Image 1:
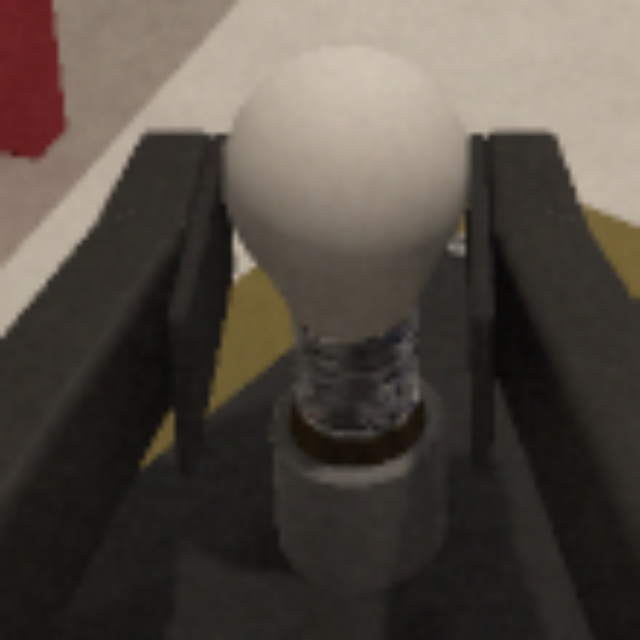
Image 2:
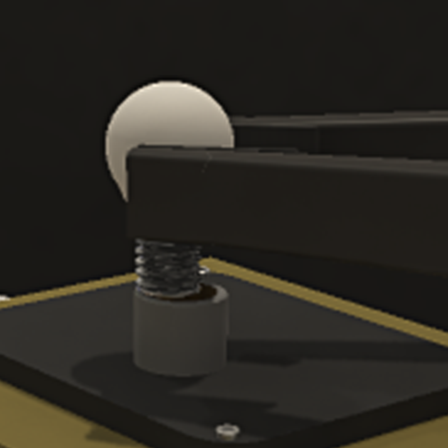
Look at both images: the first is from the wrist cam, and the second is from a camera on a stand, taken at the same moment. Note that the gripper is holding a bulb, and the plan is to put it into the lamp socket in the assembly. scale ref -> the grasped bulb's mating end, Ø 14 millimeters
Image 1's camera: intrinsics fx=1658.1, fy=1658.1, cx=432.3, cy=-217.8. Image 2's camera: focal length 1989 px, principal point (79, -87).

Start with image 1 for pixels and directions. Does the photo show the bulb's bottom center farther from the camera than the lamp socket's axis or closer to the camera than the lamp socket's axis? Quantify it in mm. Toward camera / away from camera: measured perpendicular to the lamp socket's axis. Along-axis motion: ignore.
Farther, 2.7 mm
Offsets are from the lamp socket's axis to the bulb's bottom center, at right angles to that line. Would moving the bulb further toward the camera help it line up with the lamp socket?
Yes
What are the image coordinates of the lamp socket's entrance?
(357, 418)
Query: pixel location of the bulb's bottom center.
(357, 400)
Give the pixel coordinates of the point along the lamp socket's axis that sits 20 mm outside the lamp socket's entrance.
(350, 268)
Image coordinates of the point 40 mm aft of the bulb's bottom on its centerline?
(343, 92)
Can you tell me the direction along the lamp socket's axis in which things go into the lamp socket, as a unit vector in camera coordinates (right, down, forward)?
[0.02, 0.94, 0.34]
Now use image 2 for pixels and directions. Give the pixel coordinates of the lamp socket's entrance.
(181, 291)
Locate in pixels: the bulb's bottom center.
(168, 289)
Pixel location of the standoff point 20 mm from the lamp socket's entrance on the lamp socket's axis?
(182, 196)
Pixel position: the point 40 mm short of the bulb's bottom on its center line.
(170, 100)
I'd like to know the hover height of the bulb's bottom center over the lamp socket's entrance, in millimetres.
0.2 mm
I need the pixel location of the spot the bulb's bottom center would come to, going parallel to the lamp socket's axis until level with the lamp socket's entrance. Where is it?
(168, 290)
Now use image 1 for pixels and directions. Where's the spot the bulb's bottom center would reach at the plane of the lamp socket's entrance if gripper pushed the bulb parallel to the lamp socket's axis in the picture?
(357, 401)
